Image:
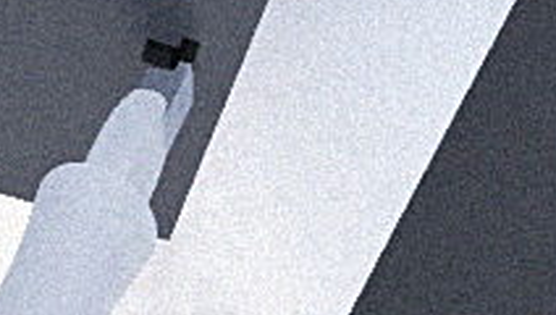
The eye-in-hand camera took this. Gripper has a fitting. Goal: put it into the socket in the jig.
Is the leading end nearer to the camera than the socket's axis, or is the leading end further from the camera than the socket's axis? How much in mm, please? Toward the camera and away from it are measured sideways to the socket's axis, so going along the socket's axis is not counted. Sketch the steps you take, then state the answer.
Leading end at (171, 78), socket at (168, 56)
Gap along the axis ≈ 1.9 mm
Pushed straight in, it lands at (171, 70)
Its miss has a component of 13.8 px further from the camera
Scale that way ≈ 7.38 px/mm
Offset = 13.8 / 7.38 = 1.9 mm
Answer: 1.9 mm further
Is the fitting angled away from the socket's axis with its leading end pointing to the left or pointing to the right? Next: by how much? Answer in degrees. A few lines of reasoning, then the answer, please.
Leading end at (171, 78)
30 mm back along its center line: (84, 243)
If it were straight, that would be at (169, 221)
The difference has a component of 85.2 px to the left
At about 9.8 px/mm, that's 85.2 / 9.8 = 8.7 mm
Its tail end leans asin(8.7 / 30) = 17° that way, so its leading end points to the right
Answer: 17 degrees right
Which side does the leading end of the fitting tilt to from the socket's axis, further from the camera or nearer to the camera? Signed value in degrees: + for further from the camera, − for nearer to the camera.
-8
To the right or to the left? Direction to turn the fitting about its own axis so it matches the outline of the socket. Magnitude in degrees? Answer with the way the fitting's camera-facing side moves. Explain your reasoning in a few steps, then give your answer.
Across its leading end, its midline runs from (149, 74) to (193, 81)
Matched to the socket, that would run from (150, 68) to (192, 87)
So it's rolled about 20° to the left
Answer: 20 degrees right
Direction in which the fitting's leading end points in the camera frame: [0.28, -0.65, 0.71]
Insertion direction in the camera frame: [-0.01, -0.57, 0.82]
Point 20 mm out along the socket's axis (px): (166, 143)
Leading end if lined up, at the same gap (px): (168, 64)
